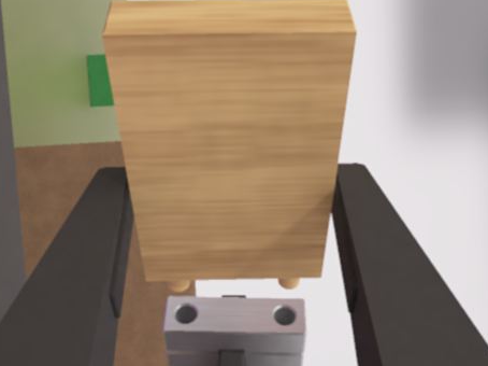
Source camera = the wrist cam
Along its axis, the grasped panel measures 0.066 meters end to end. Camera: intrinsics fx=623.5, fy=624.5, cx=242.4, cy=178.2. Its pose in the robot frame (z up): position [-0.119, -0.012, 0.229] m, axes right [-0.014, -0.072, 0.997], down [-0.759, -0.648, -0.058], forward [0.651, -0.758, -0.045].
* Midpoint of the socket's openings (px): [235, 314]
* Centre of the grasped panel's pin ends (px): [234, 283]
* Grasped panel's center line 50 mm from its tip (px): [231, 102]
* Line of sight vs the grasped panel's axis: 36 degrees
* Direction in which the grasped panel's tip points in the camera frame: [0.00, 0.72, 0.70]
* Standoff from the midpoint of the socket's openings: 17.6 mm
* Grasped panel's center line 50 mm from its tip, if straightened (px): [231, 102]
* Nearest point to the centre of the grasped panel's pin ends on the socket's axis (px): [234, 270]
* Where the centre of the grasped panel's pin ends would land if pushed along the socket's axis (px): [234, 327]
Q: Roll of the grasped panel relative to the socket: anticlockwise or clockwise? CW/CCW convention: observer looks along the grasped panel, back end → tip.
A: Anticlockwise
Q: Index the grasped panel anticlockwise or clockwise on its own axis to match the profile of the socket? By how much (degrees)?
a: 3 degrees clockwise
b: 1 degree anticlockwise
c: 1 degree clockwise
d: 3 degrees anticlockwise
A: a
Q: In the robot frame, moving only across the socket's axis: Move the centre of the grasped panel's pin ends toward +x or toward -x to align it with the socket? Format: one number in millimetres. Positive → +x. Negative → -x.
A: 3.6
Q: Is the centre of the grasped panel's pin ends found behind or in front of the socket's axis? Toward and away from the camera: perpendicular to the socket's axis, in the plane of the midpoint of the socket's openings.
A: In front
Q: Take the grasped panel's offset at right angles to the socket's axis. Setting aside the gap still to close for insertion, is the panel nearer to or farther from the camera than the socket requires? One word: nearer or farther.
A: nearer
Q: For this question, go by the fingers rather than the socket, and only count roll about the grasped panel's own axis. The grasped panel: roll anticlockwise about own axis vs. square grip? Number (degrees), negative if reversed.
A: 0
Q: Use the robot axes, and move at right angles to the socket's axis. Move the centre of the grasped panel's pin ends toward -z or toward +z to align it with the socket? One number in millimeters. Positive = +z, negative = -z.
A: 0.1
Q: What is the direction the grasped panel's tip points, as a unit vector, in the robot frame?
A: [-0.09, -0.99, -0.07]
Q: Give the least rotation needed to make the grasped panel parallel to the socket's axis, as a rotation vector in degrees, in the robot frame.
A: [0, 0, 0]
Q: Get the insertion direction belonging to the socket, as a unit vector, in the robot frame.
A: [-0.09, -0.99, -0.07]
